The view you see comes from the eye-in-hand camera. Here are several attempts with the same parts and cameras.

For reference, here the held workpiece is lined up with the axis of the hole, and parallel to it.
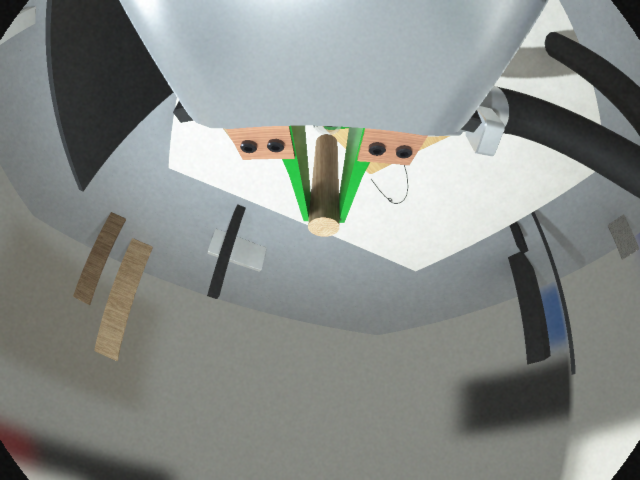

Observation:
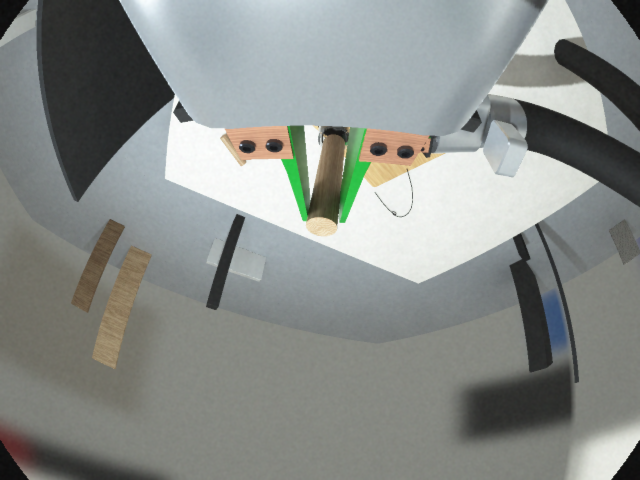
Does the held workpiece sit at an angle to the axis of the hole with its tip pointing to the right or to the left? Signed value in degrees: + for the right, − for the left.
5

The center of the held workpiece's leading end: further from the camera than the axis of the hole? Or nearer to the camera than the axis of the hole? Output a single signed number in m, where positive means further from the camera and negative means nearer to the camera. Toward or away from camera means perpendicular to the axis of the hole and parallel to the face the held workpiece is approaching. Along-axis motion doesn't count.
0.0020

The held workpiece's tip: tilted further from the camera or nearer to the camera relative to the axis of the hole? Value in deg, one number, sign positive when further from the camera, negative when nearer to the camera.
-2

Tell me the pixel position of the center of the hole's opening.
(334, 140)

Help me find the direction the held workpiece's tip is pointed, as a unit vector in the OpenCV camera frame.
[0.12, -0.83, 0.55]

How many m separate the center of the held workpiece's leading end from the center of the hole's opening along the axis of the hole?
0.0027 m

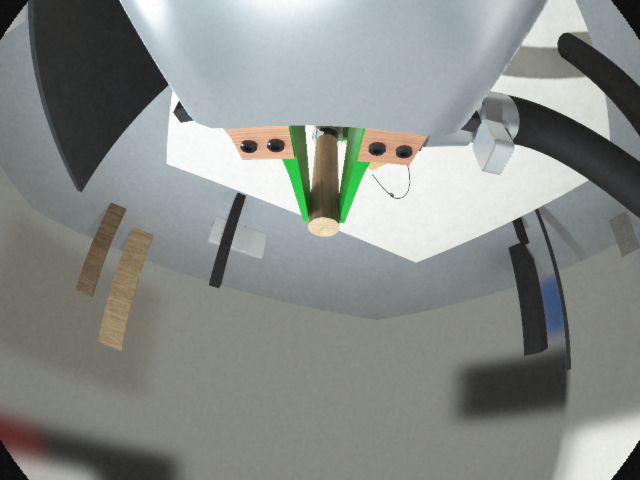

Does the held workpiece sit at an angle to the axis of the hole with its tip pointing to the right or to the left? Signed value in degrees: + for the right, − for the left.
0

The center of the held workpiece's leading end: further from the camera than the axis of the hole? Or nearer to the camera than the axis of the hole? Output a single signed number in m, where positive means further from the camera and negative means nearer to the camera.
-0.0055

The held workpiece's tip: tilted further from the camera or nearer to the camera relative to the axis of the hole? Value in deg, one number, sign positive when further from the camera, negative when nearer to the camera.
4

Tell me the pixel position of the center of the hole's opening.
(327, 138)

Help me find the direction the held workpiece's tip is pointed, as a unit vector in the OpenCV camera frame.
[0.04, -0.83, 0.55]

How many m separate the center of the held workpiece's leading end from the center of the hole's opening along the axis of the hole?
0.0150 m

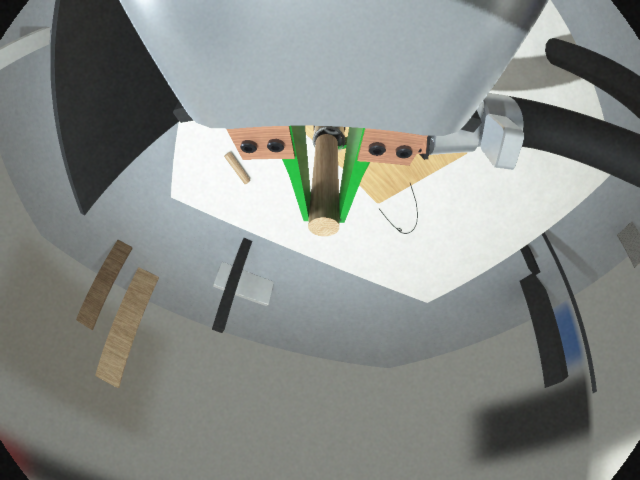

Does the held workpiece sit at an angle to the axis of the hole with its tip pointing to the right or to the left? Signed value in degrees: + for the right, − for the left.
-1

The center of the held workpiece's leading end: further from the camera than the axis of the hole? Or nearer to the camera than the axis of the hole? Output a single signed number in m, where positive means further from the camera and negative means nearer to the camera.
0.0004

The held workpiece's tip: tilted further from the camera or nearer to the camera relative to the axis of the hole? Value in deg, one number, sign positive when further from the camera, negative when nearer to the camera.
-8

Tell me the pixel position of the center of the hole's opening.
(328, 141)

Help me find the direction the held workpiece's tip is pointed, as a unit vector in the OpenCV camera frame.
[0.04, -0.83, 0.55]

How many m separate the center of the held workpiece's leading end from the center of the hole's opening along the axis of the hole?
0.0034 m

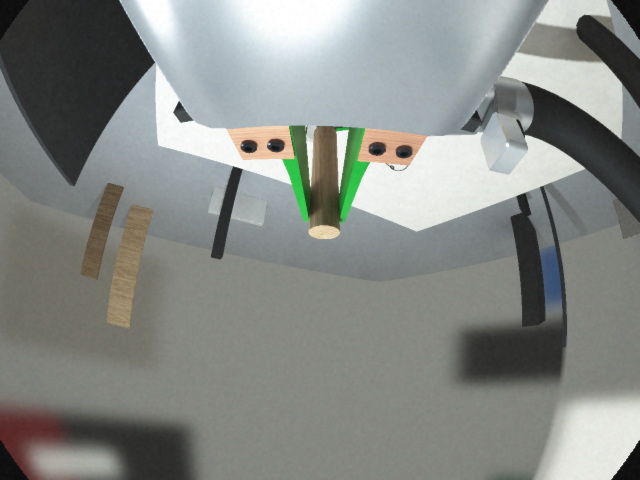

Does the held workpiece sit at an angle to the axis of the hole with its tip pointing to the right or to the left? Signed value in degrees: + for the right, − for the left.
0

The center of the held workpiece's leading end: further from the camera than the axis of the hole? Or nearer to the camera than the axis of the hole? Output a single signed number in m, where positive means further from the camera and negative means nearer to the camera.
-0.0002

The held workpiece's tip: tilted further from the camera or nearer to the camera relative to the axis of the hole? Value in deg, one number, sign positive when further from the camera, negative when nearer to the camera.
4

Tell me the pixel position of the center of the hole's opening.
(319, 133)

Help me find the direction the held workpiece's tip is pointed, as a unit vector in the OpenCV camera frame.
[0.02, -0.91, 0.41]

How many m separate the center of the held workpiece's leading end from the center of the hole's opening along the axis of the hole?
0.0009 m
